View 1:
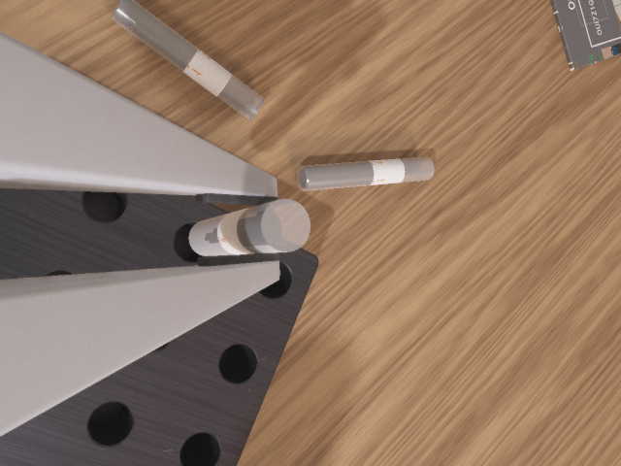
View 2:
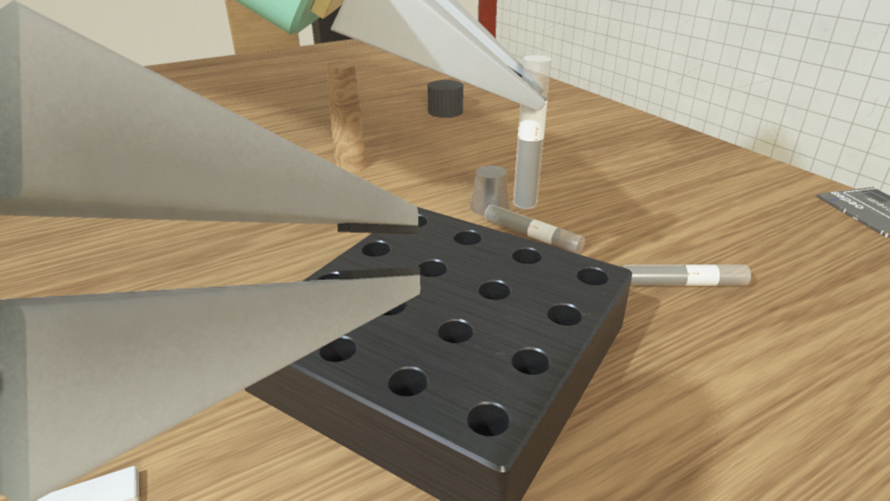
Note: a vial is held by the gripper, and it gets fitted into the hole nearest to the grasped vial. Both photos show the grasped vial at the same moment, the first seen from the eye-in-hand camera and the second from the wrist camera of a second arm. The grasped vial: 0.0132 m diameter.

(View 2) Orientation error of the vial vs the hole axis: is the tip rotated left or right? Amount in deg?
1° left

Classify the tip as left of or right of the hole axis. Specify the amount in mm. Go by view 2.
3.1 mm left

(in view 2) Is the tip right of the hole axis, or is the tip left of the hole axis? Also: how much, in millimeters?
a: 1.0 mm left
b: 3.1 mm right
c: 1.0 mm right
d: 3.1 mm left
d

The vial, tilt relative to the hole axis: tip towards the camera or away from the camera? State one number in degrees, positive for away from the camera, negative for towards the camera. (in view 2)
-1

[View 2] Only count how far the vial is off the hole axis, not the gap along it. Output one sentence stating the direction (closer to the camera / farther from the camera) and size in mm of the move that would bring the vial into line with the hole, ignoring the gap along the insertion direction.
Move it 0.8 mm closer to the camera.

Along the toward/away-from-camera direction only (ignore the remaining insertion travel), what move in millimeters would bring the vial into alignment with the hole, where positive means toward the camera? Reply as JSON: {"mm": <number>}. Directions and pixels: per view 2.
{"mm": 0.8}

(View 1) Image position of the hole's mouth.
(194, 242)

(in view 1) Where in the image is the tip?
(206, 238)

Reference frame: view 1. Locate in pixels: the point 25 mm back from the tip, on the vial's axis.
(225, 235)

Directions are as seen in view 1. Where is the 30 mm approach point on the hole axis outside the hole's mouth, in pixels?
(212, 240)

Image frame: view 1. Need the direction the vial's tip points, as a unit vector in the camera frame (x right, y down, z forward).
[-0.41, 0.05, 0.91]

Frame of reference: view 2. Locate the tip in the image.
(525, 204)

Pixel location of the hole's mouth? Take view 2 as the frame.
(526, 255)

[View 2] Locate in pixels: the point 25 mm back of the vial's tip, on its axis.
(528, 162)

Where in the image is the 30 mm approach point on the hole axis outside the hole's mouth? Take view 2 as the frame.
(530, 209)

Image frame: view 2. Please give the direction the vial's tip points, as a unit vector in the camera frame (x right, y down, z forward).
[0.00, 0.86, 0.52]

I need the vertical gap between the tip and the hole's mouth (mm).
32.0

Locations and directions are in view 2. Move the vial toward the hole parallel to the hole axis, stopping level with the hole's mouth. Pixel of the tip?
(521, 254)

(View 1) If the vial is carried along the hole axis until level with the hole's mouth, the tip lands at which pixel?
(187, 240)

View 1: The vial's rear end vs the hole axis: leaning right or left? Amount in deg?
1° right
